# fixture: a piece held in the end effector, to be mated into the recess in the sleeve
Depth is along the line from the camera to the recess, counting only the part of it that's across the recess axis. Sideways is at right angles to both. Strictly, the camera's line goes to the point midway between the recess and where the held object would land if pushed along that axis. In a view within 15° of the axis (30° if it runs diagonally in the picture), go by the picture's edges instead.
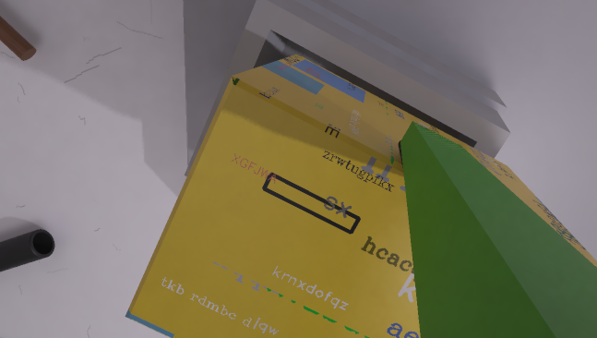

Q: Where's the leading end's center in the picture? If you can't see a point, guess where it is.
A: [364, 181]
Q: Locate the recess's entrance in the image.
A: [337, 155]
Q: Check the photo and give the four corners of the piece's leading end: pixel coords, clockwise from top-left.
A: [299, 58], [502, 166], [422, 290], [233, 195]
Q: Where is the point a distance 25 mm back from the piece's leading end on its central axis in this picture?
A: [361, 220]
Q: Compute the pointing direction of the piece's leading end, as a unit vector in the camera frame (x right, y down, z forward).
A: [0.05, -0.27, 0.96]
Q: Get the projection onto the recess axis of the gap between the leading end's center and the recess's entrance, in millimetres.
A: 5.8
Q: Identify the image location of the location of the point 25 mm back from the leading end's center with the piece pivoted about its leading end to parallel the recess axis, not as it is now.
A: [349, 226]
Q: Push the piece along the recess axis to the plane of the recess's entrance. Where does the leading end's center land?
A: [367, 173]
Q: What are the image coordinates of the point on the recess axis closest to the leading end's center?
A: [333, 162]
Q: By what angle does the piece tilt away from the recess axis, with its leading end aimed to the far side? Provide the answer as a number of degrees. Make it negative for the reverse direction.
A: 5
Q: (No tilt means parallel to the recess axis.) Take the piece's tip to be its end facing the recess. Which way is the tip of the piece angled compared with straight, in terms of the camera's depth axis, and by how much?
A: Away from the camera, 5°
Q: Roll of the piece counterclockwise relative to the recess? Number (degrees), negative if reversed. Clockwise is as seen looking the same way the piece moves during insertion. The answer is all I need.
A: 0
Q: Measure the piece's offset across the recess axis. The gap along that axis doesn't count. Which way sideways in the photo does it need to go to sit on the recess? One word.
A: left
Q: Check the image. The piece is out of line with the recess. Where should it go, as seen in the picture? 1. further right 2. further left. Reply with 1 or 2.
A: 2
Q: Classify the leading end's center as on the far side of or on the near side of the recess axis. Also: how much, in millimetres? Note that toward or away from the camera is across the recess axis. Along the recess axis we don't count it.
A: 0.9 mm to the far side
